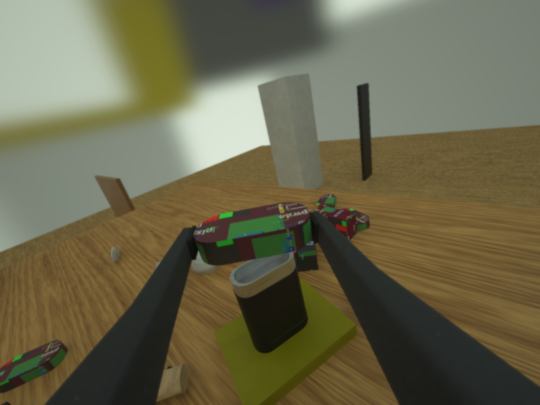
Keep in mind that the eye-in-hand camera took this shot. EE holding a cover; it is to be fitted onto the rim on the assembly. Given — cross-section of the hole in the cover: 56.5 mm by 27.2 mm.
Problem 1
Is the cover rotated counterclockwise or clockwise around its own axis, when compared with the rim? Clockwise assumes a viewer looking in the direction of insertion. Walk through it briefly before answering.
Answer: Across its leading end, its midline runs from (202,252) to (310,231)
Matched to the rim, that would run from (202,266) to (300,221)
So it's rolled about 25° clockwise
Answer: clockwise
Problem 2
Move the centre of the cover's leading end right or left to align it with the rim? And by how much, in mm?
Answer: 0.4 mm left
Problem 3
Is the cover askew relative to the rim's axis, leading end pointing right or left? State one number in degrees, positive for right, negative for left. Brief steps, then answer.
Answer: Leading end at (256,241)
10 mm back along its center line: (252,225)
If it were straight, that would be at (252,226)
The difference has a component of 0.9 px right
At about 1.91 px/mm, that's 0.9 / 1.91 = 0.5 mm
Its tail end leans asin(0.5 / 10) = 3° that way, so its leading end points left
Answer: -3
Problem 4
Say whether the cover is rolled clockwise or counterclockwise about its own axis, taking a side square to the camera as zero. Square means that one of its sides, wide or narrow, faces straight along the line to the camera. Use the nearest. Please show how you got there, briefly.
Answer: Across its leading end, its midline runs from (202,252) to (310,231)
Square to the camera, that would run from (201,255) to (309,229)
So it's rolled about 6° clockwise
Answer: clockwise
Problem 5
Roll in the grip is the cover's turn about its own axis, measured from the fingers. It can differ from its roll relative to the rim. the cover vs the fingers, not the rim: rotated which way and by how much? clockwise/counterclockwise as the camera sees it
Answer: clockwise, 2°
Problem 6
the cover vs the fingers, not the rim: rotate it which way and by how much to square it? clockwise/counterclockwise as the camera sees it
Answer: counterclockwise, 2°
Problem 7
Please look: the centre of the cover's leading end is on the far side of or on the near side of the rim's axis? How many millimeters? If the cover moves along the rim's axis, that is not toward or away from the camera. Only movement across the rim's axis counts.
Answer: 43.8 mm to the near side
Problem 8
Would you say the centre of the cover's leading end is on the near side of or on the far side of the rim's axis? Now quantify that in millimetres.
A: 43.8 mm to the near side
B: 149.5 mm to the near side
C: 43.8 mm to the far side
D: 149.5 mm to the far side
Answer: A
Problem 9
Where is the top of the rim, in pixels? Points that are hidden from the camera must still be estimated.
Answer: (262,264)
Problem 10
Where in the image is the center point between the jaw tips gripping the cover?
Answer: (253,227)
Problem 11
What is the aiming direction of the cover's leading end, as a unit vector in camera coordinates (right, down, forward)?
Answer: [0.17, 0.91, 0.39]
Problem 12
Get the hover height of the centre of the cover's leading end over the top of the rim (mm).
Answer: 48.6
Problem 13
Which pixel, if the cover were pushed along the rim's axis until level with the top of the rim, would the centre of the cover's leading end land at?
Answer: (274,306)
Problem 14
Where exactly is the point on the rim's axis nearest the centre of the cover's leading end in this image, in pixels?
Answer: (246,211)
